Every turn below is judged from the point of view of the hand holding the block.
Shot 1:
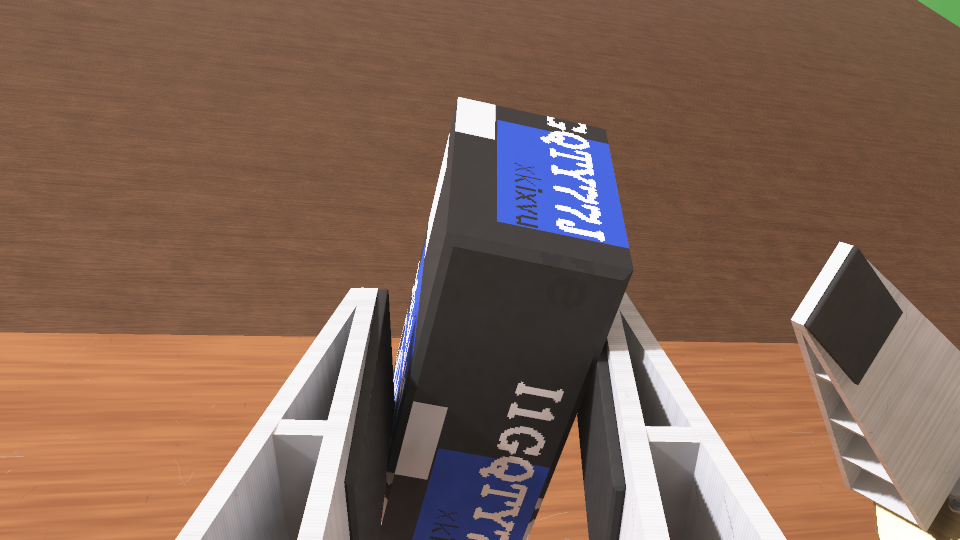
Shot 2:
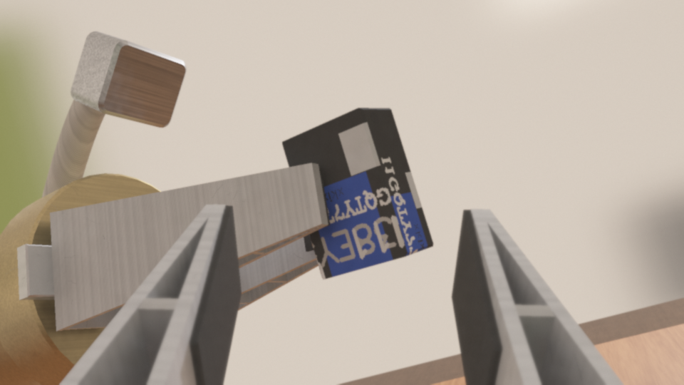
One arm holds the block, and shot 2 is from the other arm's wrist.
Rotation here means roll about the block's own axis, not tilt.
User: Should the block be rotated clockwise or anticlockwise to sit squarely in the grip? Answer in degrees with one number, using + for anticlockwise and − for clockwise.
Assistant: 12.5
